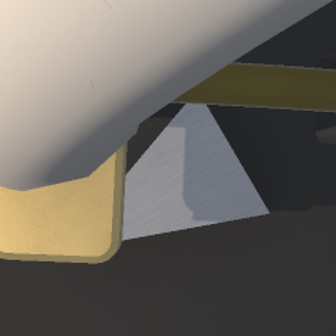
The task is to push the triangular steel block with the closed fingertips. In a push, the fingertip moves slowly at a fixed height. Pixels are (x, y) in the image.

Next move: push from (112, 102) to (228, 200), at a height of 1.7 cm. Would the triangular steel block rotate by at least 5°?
Yes
